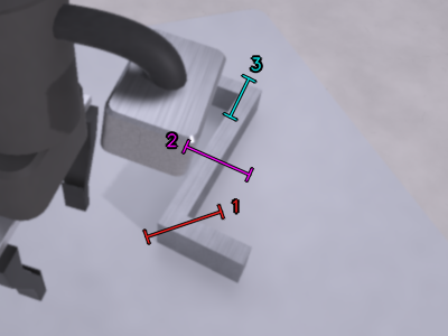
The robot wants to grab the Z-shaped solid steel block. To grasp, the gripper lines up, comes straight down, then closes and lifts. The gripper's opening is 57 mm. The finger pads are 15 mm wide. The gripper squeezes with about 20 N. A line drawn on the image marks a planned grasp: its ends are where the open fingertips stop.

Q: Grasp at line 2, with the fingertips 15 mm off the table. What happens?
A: It's held firmly, and lifts cleanly.
